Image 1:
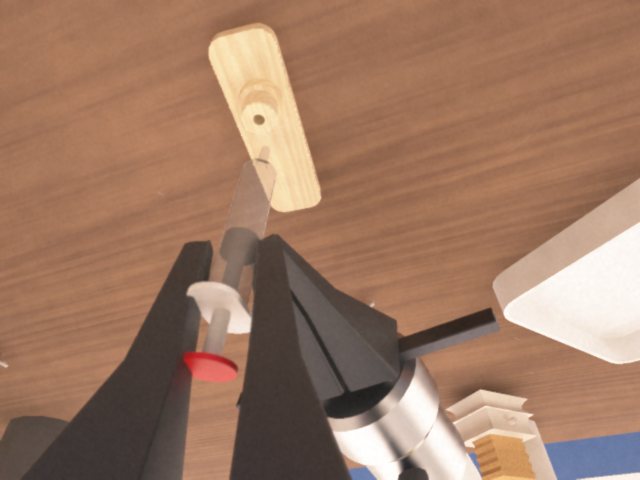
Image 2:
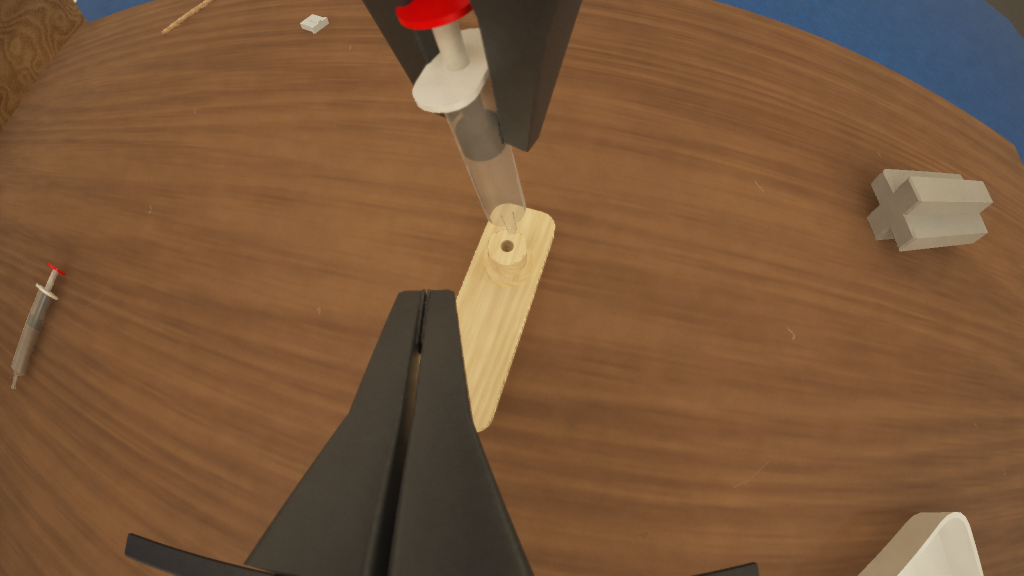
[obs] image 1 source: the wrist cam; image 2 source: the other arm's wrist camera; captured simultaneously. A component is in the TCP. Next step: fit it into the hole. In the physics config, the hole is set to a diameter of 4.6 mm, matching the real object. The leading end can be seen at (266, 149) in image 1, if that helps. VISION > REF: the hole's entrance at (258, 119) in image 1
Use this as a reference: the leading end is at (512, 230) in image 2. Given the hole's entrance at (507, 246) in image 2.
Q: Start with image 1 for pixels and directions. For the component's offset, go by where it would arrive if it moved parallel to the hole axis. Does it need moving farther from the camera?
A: No.
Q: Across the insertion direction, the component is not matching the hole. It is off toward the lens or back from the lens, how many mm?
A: Back from the lens, 1.1 mm.
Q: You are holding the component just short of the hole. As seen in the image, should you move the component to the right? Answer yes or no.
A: No
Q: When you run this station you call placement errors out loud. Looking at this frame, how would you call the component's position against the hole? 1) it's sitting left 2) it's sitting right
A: 2
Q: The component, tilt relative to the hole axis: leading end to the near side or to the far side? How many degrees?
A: near side, 6°
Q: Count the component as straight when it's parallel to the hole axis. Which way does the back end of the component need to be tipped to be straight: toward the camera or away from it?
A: The back end needs to be tipped toward the camera.
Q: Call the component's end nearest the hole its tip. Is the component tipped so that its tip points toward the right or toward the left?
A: Its tip points toward the right.
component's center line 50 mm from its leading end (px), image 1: (235, 264)
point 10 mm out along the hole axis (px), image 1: (256, 134)
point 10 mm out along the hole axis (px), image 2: (506, 231)
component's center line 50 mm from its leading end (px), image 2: (474, 115)
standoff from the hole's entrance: 16.6 mm
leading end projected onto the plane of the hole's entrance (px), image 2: (513, 254)
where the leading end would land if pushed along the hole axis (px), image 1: (268, 124)
